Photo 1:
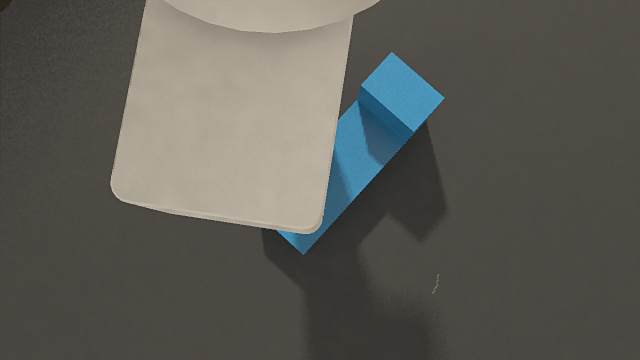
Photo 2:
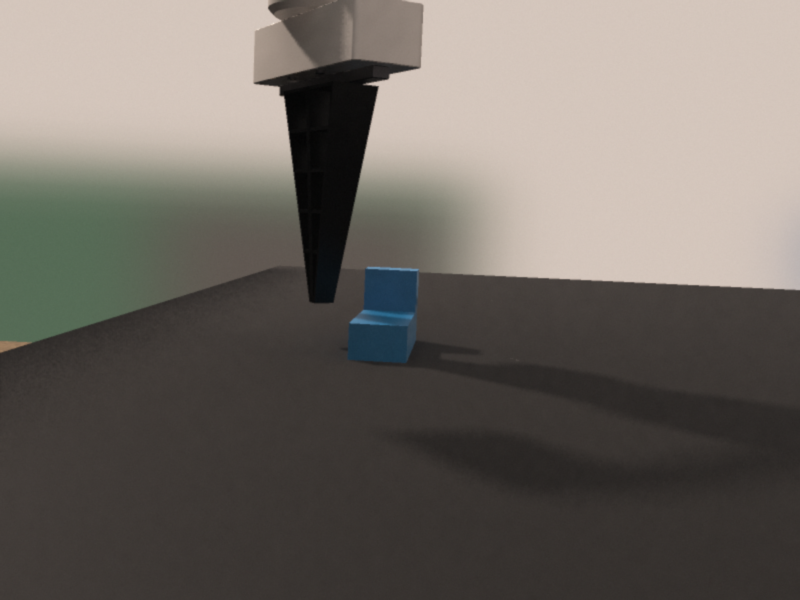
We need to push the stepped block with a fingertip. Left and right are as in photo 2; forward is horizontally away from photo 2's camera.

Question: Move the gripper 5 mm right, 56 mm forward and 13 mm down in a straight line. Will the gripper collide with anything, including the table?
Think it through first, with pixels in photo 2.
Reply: Path of the gripper's tip: (321, 302) to (336, 316)
Height above the table: 21 mm to 8 mm
Nothing is in the way.
Answer: No
